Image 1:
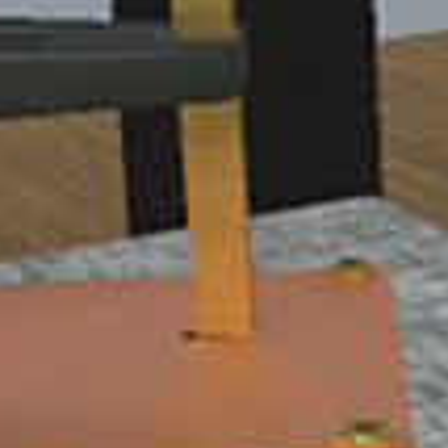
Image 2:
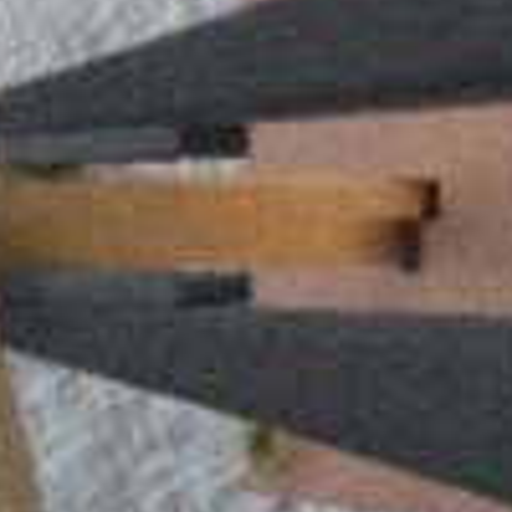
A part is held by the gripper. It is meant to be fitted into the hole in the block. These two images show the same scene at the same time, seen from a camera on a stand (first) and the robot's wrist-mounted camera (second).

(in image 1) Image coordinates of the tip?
(231, 327)
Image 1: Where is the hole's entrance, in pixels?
(214, 328)
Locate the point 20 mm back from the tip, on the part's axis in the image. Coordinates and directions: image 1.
(220, 180)
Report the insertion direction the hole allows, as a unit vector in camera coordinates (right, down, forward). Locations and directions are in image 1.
[0.04, 0.96, 0.27]
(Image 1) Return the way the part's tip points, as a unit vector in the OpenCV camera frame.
[0.05, 0.96, 0.28]
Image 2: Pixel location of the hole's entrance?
(409, 227)
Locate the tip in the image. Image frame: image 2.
(390, 223)
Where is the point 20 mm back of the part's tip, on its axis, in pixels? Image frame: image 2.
(211, 222)
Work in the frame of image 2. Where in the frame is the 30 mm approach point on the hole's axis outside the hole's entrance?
(127, 230)
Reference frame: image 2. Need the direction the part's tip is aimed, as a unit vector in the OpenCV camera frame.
[0.88, 0.01, 0.47]
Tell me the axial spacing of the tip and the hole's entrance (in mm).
0
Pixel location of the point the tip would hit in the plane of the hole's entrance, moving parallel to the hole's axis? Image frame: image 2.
(392, 223)
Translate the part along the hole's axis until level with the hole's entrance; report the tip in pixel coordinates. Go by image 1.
(231, 328)
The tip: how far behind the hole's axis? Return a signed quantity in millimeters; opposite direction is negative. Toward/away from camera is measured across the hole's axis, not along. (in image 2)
2
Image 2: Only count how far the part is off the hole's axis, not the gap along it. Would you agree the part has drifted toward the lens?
No
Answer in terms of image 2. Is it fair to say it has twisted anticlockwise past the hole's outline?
No
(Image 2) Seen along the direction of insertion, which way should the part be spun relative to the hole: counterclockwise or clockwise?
It should be spun counterclockwise.
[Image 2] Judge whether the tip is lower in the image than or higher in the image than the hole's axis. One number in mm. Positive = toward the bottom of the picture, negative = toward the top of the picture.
0
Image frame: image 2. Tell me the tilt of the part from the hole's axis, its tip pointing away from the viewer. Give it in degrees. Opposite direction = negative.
1
